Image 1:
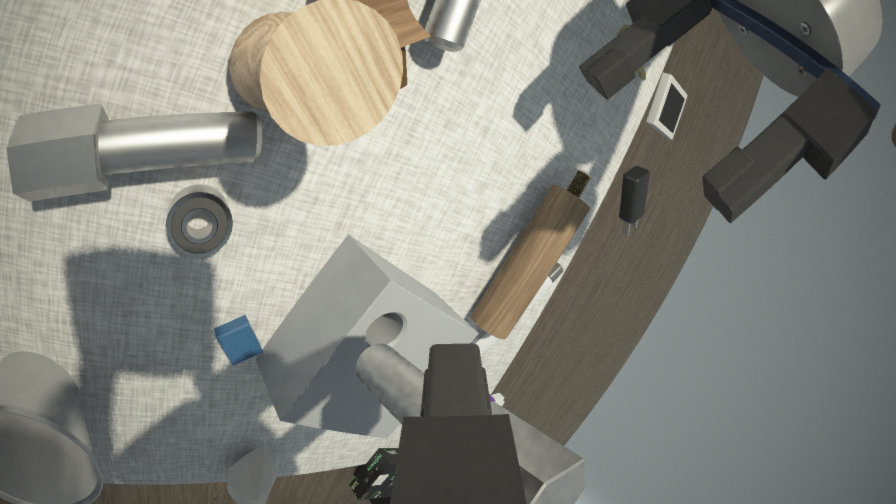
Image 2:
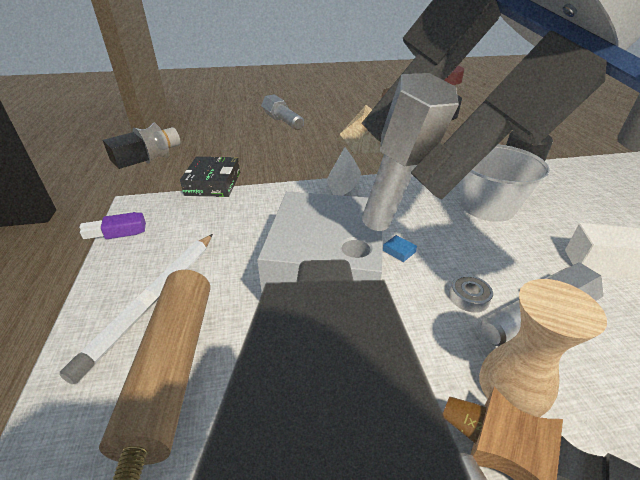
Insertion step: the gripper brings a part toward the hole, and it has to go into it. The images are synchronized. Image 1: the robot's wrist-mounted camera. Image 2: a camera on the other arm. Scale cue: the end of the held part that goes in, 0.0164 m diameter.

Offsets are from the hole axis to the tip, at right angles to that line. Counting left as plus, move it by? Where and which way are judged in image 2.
9.5 mm

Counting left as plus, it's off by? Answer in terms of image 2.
-9.5 mm

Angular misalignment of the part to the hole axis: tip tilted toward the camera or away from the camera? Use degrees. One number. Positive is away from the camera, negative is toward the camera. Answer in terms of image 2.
12

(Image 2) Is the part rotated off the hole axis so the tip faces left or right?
Left

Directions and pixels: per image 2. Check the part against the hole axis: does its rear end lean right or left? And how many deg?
Right, 10 deg

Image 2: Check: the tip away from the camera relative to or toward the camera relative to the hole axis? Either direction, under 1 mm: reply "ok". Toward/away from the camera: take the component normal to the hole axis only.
Away

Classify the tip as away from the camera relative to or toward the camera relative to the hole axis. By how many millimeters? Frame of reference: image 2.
Away, 7.6 mm
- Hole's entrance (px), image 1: (386, 332)
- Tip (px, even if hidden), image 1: (374, 362)
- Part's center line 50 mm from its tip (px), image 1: (462, 440)
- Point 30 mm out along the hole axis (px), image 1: (428, 383)
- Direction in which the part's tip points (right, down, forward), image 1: [-0.59, -0.20, 0.78]
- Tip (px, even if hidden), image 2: (375, 222)
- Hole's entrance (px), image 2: (356, 247)
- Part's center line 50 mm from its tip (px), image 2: (403, 151)
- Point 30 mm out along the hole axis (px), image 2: (359, 202)
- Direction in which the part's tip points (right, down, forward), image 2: [-0.15, 0.62, 0.77]
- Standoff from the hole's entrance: 13.4 mm
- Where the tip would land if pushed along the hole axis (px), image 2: (373, 240)
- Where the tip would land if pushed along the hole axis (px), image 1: (358, 339)

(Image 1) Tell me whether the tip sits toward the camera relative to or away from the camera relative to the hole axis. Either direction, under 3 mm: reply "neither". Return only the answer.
Toward

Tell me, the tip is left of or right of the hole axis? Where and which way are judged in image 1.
Left
